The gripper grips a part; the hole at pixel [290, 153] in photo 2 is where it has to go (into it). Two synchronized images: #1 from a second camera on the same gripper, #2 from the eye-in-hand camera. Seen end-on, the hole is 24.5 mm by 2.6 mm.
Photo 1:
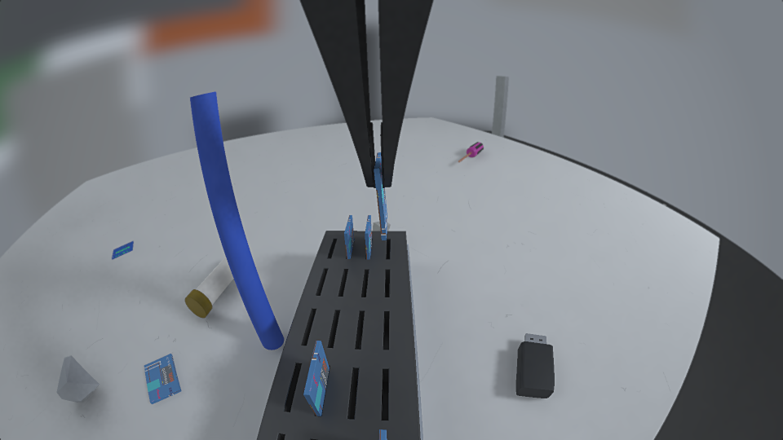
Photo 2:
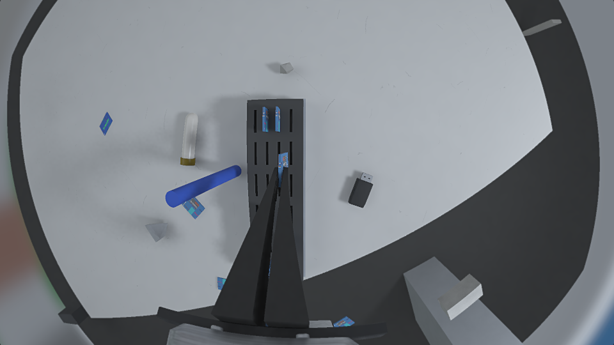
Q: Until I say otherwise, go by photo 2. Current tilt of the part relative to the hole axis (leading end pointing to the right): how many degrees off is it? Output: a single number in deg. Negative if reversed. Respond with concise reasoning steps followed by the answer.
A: Leading end at (286, 166)
30 mm back along its center line: (280, 170)
If it were straight, that would be at (283, 170)
The difference has a component of 3.2 px to the left
At about 1.36 px/mm, that's 3.2 / 1.36 = 2.4 mm
Its tail end leans asin(2.4 / 30) = 5° that way, so its leading end points to the right
=> 5

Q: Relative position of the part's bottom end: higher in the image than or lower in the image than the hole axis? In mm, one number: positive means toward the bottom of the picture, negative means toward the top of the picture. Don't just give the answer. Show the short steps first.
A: Leading end at (286, 166), hole at (290, 153)
Gap along the axis ≈ 42.2 mm
Pushed straight in, it lands at (290, 161)
Its miss has a component of 8.6 px toward the bottom of the picture
Scale that way ≈ 0.95 px/mm
Offset = 8.6 / 0.95 = 9.1 mm
=> 9.1
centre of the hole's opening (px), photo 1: (387, 282)
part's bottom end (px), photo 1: (384, 226)
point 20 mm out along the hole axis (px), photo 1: (387, 254)
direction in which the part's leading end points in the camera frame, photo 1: [0.08, 0.87, 0.48]
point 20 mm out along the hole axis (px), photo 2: (289, 154)
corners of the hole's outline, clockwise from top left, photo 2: (289, 141), (292, 141), (292, 164), (289, 164)
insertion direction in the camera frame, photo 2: [-0.01, -0.14, 0.99]
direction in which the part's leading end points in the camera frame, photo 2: [0.07, -0.14, 0.99]
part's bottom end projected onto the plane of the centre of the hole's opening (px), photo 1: (385, 293)

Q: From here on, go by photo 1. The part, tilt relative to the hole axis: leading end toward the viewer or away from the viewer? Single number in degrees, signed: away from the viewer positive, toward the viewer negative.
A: 0
